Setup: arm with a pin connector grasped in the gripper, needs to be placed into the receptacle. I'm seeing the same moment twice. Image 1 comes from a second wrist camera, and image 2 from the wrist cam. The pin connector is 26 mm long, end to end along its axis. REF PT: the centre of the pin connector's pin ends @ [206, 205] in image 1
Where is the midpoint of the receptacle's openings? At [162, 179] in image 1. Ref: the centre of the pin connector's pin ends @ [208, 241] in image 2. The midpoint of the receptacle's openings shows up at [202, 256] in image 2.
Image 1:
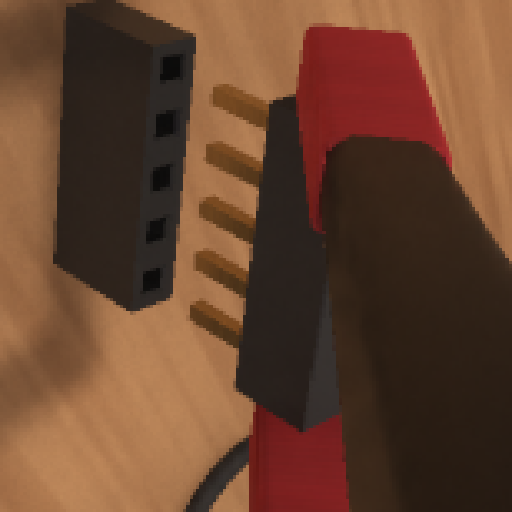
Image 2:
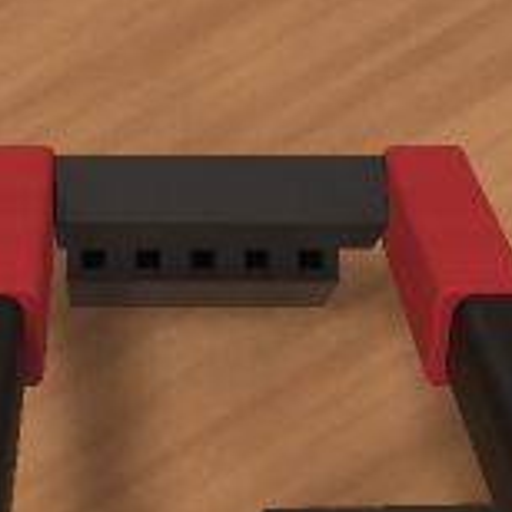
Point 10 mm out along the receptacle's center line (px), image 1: [212, 206]
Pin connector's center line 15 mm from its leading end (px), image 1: [286, 249]
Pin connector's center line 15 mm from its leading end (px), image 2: [215, 212]
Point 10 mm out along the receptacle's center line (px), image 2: [206, 238]
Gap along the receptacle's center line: 8.8 mm
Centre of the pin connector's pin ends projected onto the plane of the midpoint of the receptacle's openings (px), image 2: [204, 256]
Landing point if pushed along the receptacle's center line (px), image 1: [162, 181]
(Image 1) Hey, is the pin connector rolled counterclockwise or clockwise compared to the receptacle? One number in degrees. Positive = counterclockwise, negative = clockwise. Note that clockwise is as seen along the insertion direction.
0
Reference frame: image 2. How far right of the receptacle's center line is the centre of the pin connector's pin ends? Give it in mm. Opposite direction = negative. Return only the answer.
0.3
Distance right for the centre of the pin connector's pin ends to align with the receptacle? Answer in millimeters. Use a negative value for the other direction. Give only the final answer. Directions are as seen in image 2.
-0.3
